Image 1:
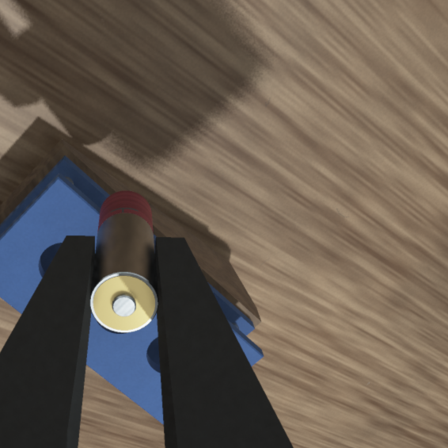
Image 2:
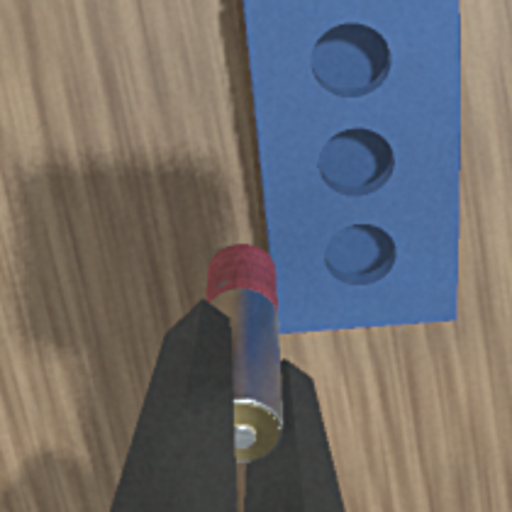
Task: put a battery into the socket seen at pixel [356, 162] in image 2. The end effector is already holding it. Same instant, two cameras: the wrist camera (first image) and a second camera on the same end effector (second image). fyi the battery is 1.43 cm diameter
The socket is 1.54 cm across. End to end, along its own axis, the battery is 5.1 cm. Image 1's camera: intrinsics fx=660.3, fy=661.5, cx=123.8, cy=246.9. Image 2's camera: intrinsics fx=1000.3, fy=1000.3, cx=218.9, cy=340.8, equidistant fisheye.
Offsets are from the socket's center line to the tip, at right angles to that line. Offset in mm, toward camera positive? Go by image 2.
-21 mm

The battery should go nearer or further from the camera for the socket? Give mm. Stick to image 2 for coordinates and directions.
Nearer, 21 mm.

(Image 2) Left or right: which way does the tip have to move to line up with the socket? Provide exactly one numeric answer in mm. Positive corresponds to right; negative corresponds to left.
25

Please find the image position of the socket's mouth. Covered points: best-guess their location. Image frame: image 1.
(119, 311)

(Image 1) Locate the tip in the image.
(125, 214)

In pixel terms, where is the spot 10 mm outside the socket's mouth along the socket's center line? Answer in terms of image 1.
(119, 329)

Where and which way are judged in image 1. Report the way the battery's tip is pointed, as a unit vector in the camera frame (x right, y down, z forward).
[0.01, -0.41, 0.91]

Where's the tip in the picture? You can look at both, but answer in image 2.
(241, 272)

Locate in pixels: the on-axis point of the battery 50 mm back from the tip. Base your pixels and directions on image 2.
(241, 433)

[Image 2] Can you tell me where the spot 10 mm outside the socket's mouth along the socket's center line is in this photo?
(361, 186)

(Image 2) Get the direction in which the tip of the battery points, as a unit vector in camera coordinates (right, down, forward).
[0.02, -0.60, 0.80]

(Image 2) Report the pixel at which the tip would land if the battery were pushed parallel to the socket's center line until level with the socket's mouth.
(241, 262)

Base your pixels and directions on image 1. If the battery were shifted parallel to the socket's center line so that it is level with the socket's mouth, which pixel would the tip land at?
(125, 209)

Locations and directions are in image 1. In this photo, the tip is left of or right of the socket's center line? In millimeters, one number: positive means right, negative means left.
1
